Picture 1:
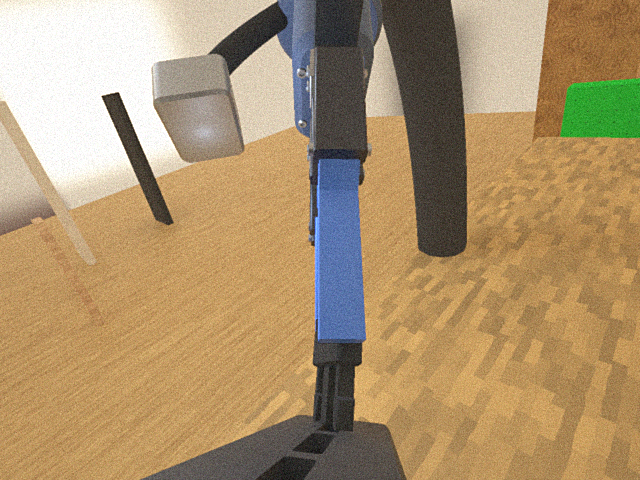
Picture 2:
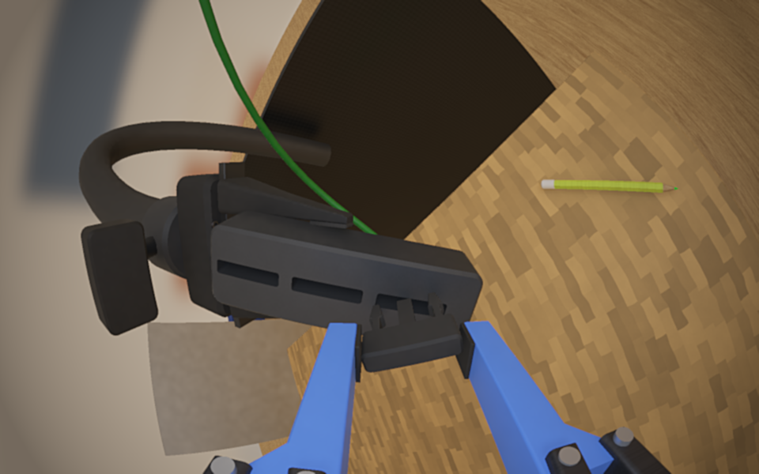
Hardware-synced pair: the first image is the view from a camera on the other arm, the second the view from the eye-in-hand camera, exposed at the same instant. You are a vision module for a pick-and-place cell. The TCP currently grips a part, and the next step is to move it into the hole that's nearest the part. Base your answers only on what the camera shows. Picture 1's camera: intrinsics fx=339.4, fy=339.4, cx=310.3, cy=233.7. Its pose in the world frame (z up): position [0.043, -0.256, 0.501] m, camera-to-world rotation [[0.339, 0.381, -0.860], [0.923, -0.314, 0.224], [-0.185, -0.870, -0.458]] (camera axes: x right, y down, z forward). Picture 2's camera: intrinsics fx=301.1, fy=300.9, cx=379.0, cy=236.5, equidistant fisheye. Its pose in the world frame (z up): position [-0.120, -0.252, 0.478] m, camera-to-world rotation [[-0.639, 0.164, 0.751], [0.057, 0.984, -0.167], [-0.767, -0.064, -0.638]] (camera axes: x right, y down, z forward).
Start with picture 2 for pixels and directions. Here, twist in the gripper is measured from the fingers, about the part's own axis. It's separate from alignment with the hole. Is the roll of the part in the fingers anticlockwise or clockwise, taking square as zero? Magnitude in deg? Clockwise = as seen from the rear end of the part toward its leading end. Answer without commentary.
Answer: anticlockwise, 15 degrees
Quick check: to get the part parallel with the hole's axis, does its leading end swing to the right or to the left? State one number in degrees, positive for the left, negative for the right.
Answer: -1
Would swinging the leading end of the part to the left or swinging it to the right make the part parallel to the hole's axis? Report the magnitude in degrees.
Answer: right, 1 degree
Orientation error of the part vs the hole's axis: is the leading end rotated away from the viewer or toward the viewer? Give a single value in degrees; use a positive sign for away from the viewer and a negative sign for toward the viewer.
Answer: -1
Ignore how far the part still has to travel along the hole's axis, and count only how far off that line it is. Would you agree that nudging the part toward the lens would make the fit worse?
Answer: Yes
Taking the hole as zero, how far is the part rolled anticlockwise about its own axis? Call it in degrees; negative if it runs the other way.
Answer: +25
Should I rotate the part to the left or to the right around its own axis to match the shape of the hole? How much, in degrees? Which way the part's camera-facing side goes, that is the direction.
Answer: right, 25 degrees
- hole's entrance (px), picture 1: [332, 425]
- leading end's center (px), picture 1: [331, 425]
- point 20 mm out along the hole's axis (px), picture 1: [335, 364]
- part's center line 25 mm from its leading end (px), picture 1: [335, 349]
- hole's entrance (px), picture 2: [411, 305]
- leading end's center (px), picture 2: [405, 304]
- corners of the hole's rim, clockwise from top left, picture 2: [377, 292], [447, 304], [443, 317], [374, 306]
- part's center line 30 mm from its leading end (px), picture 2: [411, 350]
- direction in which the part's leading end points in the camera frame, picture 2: [0.00, -0.30, 0.95]
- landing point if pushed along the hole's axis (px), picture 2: [404, 304]
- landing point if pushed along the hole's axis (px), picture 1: [330, 426]
